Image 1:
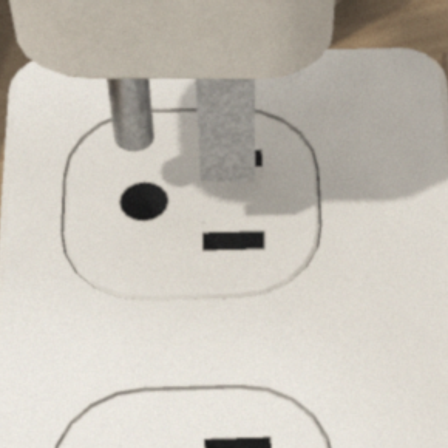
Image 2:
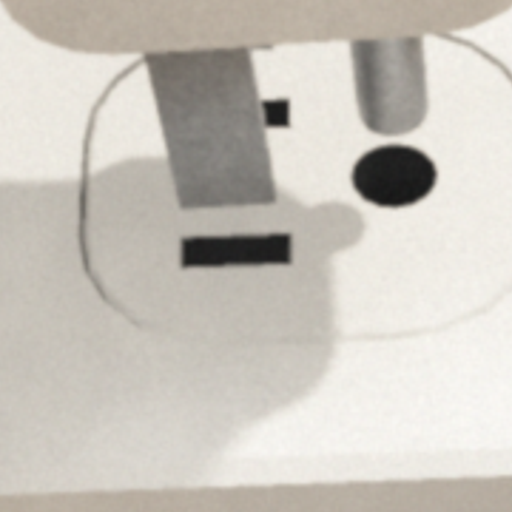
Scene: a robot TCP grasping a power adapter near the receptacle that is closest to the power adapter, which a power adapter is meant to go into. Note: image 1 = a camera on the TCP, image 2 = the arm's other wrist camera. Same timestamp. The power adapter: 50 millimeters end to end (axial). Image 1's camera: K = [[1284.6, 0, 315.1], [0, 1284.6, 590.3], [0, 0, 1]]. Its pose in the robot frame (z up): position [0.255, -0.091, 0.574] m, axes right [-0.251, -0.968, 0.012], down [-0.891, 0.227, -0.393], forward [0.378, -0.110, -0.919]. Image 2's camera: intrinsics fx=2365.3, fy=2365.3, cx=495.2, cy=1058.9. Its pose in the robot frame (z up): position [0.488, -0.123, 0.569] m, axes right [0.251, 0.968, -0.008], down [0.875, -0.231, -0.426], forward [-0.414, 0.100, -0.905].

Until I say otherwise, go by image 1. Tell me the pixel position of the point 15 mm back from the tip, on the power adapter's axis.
(177, 32)

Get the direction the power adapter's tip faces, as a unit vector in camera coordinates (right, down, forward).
[-0.04, 0.48, 0.88]

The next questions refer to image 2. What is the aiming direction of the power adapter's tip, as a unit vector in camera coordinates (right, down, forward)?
[0.04, 0.34, 0.94]

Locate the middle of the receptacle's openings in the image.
(310, 178)

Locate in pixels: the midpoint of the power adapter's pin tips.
(305, 118)

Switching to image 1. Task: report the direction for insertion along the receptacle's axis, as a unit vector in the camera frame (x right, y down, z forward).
[-0.01, 0.39, 0.92]

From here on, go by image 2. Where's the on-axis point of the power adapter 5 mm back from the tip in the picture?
(296, 63)

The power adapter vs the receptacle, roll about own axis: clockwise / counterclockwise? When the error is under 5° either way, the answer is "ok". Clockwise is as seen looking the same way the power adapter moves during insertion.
ok

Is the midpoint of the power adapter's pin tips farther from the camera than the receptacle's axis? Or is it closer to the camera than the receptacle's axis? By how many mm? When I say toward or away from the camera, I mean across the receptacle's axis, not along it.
Closer, 2 mm

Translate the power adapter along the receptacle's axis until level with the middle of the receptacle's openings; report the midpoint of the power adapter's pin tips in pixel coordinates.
(314, 205)

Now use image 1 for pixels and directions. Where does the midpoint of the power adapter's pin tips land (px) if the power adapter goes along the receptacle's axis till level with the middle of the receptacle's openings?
(189, 184)

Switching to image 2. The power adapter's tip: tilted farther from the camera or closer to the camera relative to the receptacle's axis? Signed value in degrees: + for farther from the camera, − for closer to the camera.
5

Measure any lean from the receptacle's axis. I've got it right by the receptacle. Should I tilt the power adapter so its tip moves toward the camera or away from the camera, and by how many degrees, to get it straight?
Tip toward the camera, 5°

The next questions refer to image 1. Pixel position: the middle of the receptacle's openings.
(191, 200)

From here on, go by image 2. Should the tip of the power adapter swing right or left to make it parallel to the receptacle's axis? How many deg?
Left, 2°

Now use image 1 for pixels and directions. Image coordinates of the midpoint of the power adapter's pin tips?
(184, 140)
